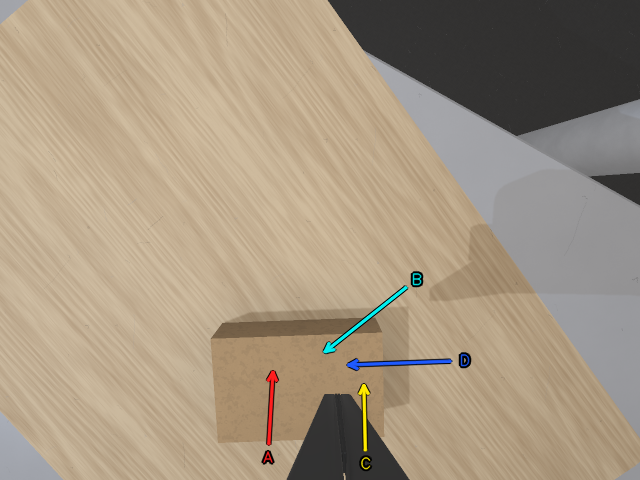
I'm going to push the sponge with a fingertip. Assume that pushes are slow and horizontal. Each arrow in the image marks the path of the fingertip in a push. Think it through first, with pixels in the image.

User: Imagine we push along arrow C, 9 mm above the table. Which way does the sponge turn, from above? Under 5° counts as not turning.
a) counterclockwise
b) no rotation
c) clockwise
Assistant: Center of mass: (299, 377)
Path: (365, 449) to (363, 385)
Looking along the push, its line passes 41 mm right of the center of mass.
Pushing on the right turns it counterclockwise.
Answer: a
